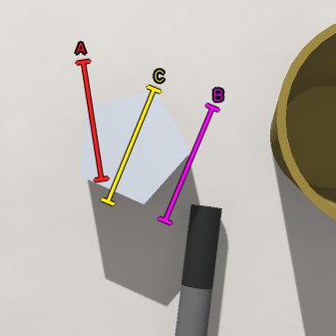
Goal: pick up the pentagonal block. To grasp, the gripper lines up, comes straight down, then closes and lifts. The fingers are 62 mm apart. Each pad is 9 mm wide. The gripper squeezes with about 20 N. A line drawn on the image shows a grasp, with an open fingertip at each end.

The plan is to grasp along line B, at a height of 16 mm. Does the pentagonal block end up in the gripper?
No
